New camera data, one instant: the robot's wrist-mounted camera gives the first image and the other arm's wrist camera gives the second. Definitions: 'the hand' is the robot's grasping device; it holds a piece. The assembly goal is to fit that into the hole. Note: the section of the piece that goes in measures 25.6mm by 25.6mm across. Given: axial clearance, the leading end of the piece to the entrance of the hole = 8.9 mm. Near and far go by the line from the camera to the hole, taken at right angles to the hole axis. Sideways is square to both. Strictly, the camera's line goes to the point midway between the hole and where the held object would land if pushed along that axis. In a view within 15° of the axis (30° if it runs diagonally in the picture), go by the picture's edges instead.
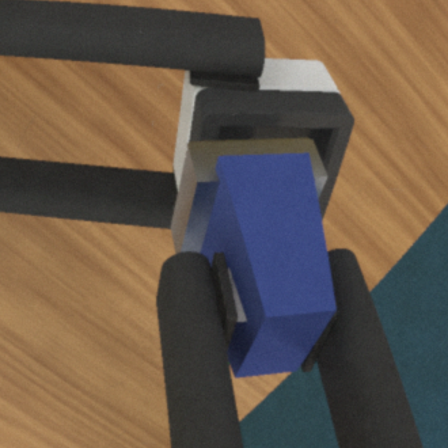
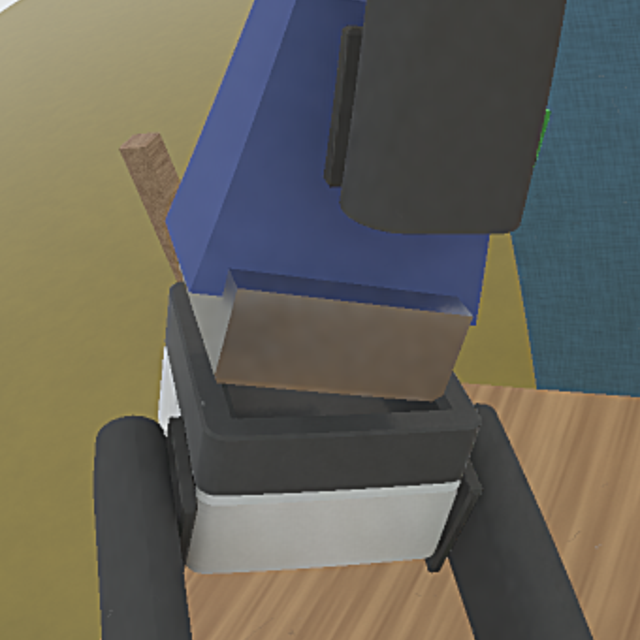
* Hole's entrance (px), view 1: (268, 176)
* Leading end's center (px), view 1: (237, 181)
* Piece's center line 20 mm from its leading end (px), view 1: (260, 261)
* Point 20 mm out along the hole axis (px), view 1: (289, 240)
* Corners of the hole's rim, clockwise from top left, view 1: (221, 129), (334, 131), (307, 217), (204, 218)
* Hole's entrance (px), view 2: (317, 347)
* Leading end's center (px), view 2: (299, 333)
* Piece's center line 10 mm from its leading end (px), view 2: (323, 253)
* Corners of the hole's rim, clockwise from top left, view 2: (203, 295), (378, 293), (443, 404), (238, 413)
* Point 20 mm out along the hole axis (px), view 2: (341, 206)
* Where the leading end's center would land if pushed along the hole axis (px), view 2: (288, 395)
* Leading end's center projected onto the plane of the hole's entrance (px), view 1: (230, 154)
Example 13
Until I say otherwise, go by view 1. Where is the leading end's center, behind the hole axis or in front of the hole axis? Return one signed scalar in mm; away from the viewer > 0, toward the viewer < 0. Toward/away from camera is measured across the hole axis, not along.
-9.8
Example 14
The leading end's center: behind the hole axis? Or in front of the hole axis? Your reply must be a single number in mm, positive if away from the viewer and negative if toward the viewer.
-9.8
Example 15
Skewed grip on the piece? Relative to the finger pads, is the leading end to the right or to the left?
Left
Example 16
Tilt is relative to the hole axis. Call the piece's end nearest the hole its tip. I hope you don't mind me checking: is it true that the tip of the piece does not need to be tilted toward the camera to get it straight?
Yes
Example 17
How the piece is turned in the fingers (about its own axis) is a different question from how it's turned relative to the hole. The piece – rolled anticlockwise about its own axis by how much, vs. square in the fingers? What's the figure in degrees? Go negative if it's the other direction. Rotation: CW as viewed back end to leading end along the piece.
0
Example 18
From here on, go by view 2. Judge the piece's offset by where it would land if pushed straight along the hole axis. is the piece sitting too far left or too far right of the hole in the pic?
too far left
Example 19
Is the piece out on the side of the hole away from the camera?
No
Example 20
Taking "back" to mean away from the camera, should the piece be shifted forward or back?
back
